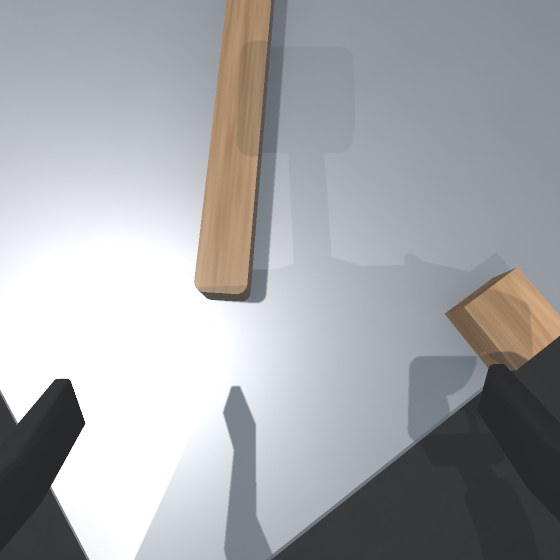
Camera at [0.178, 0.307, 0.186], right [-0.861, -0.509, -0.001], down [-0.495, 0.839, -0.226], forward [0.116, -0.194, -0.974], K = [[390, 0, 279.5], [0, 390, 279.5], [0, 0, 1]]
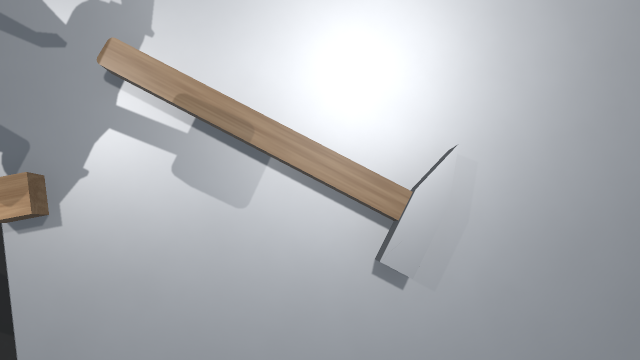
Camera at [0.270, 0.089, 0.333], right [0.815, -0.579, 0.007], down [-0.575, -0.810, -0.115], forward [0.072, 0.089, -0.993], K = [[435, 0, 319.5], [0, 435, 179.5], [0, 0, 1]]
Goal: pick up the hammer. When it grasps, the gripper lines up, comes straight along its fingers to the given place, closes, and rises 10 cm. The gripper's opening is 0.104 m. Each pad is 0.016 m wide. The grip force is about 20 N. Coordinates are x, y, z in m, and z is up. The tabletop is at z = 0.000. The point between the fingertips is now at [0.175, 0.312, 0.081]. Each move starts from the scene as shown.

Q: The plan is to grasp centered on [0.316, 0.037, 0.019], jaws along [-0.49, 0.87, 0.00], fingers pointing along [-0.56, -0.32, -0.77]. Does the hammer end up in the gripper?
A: Yes.

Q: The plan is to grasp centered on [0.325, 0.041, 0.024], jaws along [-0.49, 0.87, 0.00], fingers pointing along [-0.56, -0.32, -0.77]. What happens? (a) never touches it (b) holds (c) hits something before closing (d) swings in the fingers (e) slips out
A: b

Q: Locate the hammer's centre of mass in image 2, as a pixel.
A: [393, 205]
